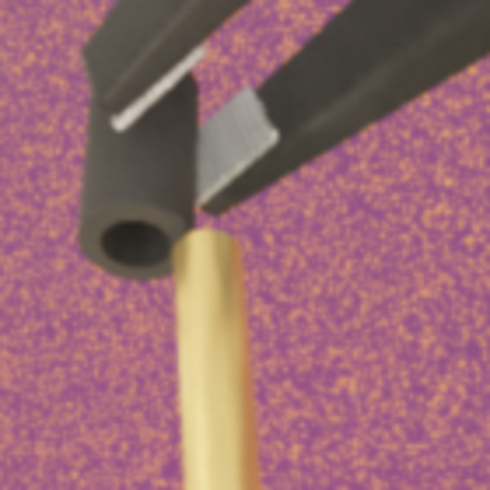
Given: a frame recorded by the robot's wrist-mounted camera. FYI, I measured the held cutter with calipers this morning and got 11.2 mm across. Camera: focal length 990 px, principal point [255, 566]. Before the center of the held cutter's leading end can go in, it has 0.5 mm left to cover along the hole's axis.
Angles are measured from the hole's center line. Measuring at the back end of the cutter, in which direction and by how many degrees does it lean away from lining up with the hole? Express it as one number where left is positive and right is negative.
-4°

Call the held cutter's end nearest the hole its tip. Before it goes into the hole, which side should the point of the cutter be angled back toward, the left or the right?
It should be angled back toward the right.

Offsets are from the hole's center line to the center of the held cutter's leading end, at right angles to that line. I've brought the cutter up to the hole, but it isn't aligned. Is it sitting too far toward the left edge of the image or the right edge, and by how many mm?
The right edge, 11.5 mm

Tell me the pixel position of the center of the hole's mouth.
[136, 244]

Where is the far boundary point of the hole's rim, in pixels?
[136, 268]

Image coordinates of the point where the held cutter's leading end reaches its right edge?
[235, 248]

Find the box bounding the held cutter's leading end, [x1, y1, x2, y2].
[180, 229, 235, 266]

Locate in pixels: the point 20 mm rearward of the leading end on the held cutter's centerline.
[214, 352]

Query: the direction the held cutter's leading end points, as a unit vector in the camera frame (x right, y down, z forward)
[-0.07, -0.93, 0.37]

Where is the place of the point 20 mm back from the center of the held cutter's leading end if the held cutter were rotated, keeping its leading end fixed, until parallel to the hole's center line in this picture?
[205, 352]

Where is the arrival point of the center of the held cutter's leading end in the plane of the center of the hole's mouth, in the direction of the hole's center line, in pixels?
[207, 245]

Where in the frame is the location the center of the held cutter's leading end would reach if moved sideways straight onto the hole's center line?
[136, 247]

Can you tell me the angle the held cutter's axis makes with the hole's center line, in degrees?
4°
